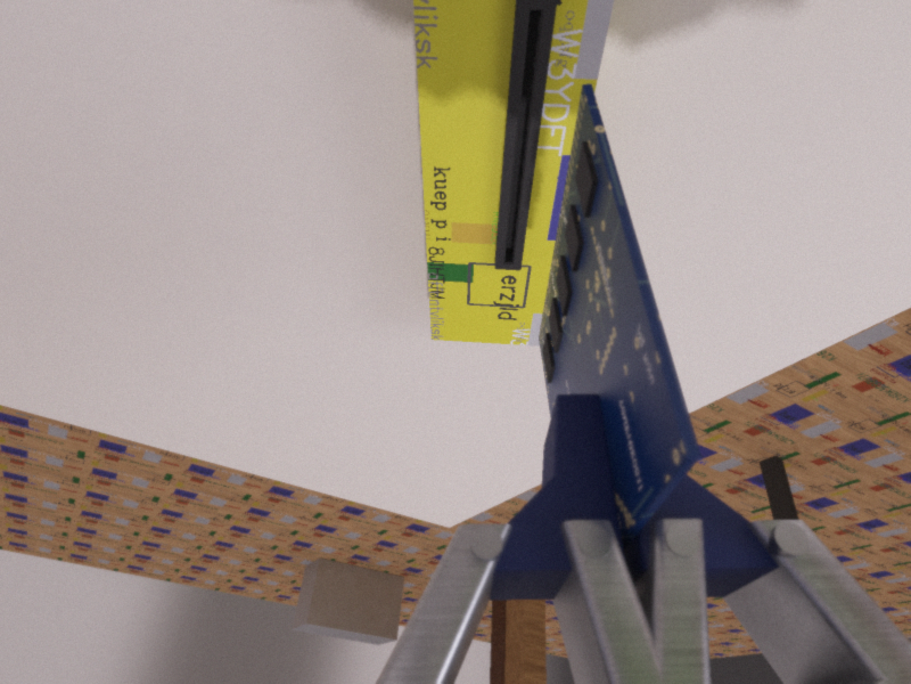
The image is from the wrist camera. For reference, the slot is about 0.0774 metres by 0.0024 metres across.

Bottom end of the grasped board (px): [558, 240]
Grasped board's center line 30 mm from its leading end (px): [580, 353]
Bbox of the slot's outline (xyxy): [504, 15, 540, 261]
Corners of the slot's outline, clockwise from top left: [529, 15], [540, 16], [512, 261], [504, 261]
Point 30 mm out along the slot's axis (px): [518, 242]
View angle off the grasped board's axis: 48 deg
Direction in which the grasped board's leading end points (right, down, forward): [-0.04, -0.83, 0.56]
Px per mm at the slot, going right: 3.8
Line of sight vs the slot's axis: 37 deg

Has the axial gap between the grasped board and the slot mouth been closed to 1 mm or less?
No
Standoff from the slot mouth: 34.4 mm
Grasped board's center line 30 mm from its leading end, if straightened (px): [563, 349]
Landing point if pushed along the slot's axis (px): [554, 146]
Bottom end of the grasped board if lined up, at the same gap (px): [518, 255]

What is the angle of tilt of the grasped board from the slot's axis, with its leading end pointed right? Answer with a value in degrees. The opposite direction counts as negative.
-6

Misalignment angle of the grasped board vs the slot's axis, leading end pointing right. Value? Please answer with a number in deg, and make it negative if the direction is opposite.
-6

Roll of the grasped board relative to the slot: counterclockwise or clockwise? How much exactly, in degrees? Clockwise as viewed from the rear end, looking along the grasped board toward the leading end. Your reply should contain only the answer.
Counterclockwise, 1 deg

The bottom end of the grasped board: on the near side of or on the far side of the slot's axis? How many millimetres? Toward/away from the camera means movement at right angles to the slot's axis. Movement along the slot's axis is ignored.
Near side, 4.4 mm

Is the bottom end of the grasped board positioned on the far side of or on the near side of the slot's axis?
Near side

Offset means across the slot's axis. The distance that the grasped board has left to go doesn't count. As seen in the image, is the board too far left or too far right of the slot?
Too far right

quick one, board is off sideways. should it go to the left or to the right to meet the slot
to the left

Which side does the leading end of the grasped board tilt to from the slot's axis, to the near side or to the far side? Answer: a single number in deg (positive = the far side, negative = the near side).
-3

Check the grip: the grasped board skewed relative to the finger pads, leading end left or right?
Left
